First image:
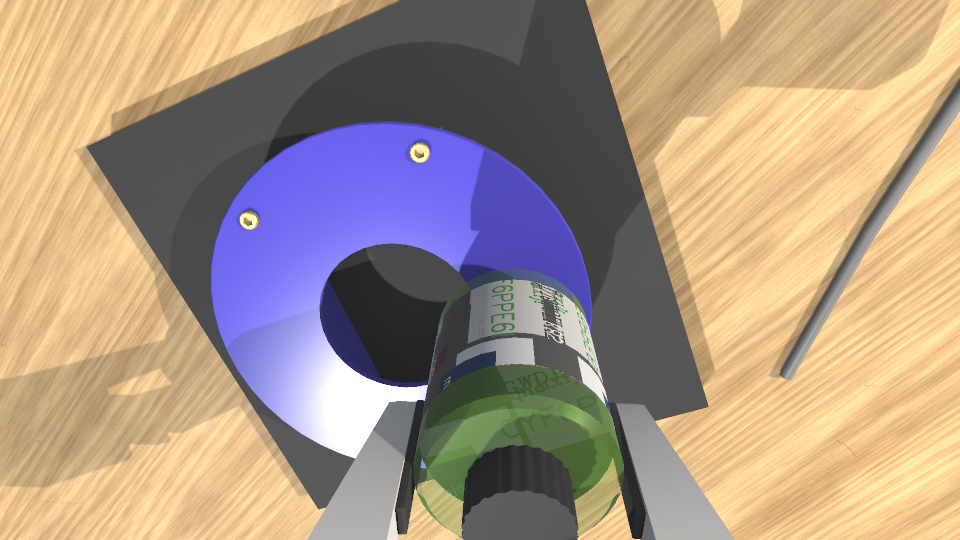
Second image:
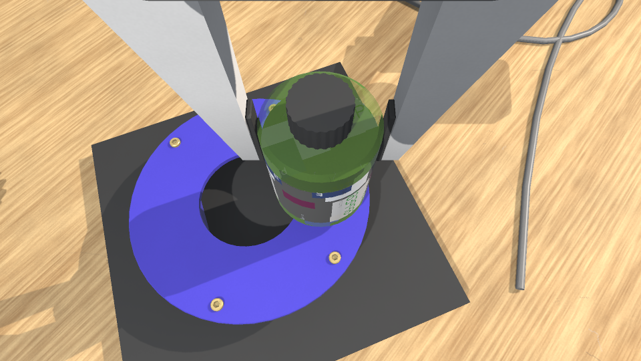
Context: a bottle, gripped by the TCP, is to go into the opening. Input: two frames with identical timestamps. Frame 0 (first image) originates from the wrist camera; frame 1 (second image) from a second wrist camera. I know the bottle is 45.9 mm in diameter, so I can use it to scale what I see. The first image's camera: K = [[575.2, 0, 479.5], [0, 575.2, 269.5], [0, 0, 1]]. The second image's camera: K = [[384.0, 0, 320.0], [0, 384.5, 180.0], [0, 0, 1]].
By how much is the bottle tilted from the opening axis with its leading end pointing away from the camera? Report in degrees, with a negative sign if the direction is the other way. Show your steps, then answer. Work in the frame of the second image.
Leading end at [320, 183]
50 mm back along its center line: [320, 135]
If it were straight, that would be at [314, 129]
The difference has a component of 7.9 px nearer to the camera
At about 2.23 px/mm, that's 7.9 / 2.23 = 3.5 mm
Its tail end leans asin(3.5 / 50) = 4° that way, so its leading end points further from the camera
Answer: +4

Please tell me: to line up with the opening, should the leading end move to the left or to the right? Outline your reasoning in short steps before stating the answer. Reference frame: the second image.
Leading end at [320, 183], opening at [249, 196]
Gap along the axis ≈ 10.3 mm
Pushed straight in, it lands at [321, 191]
Its miss has a component of 70.1 px to the right
Scale that way ≈ 1.9 px/mm
Offset = 70.1 / 1.9 = 36.9 mm
Answer: Left

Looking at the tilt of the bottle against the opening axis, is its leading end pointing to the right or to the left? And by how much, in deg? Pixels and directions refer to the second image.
Left, 1°

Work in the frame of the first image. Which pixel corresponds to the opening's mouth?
[398, 319]

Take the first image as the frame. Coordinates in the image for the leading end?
[512, 331]

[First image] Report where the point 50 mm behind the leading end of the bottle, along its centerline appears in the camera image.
[516, 447]

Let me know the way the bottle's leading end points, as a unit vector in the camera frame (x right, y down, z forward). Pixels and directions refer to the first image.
[0.03, -0.44, 0.90]

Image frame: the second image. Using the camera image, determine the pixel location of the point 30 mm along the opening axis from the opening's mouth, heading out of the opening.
[235, 171]

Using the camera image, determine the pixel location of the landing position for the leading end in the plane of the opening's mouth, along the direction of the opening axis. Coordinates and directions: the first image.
[513, 316]
